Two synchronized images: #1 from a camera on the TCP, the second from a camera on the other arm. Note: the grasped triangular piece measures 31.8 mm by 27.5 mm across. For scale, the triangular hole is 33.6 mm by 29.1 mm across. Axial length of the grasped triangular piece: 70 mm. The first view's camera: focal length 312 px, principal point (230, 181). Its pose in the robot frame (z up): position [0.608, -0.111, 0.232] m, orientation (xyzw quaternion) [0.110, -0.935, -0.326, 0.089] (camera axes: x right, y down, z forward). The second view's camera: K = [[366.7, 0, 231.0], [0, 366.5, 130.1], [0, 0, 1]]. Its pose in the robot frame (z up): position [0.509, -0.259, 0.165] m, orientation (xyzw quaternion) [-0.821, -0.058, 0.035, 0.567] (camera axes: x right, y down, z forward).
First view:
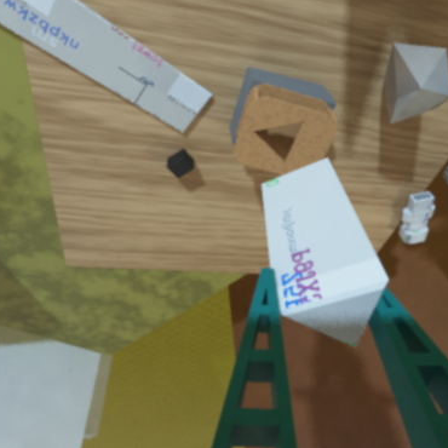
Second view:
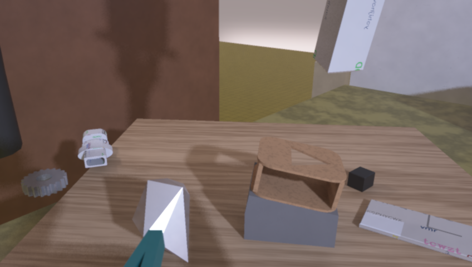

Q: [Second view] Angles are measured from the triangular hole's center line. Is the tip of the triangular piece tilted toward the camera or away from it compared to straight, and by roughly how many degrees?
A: Away from the camera, 5°

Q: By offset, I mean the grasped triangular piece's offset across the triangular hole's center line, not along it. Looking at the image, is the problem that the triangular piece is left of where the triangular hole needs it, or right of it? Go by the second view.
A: It's right of it.

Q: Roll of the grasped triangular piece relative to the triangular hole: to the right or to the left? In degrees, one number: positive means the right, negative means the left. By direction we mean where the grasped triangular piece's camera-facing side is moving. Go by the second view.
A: 12

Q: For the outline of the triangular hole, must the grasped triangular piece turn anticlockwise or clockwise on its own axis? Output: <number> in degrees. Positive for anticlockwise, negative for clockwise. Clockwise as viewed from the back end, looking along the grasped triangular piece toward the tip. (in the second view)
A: -12

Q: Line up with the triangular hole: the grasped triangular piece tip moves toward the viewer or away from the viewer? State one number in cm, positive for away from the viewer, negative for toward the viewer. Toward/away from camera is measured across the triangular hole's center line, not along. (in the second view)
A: 1.37

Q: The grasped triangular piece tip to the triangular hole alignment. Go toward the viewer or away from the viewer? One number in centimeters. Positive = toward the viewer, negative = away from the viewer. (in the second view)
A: -1.37
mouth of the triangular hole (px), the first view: (280, 139)
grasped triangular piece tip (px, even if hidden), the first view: (300, 185)
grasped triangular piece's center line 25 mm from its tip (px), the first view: (310, 218)
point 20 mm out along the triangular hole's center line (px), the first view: (282, 154)
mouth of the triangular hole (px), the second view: (304, 158)
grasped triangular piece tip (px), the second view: (333, 68)
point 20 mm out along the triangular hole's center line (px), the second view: (312, 132)
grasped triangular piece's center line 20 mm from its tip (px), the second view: (343, 35)
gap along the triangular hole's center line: 6.84 cm
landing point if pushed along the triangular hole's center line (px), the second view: (305, 166)
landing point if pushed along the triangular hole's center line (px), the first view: (288, 121)
